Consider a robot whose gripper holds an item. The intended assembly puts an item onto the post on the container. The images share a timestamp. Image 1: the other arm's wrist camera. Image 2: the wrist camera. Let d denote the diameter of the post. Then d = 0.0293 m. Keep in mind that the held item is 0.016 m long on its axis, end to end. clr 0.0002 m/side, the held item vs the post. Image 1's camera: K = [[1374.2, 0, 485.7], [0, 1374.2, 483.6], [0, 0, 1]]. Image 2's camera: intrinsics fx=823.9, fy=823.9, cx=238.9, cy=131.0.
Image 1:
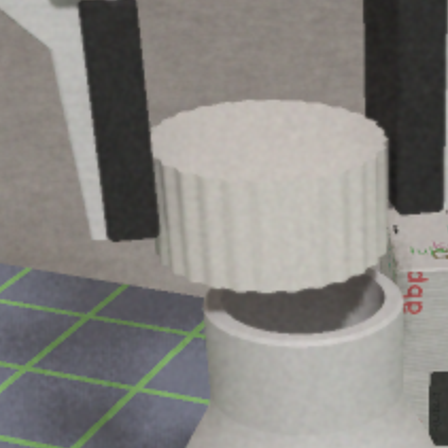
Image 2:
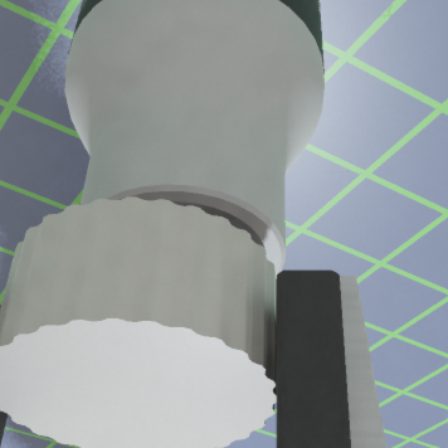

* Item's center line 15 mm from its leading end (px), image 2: (132,389)

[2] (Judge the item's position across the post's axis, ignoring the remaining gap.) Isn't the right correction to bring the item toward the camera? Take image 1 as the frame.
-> Yes

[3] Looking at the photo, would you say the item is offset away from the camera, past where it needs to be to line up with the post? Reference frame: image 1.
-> Yes
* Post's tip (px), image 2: (179,256)
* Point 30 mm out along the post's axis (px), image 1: (295,95)
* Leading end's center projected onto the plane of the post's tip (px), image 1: (275,286)
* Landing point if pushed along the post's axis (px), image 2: (151,236)
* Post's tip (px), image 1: (303,296)
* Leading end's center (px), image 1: (272,242)
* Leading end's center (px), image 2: (146,280)
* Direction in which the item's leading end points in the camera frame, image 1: [-0.03, 0.83, 0.55]
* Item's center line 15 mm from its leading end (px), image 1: (267,143)

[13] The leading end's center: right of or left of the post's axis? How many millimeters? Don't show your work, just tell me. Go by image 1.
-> Left, 4 mm

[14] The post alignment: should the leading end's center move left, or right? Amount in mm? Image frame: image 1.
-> Right, 4 mm
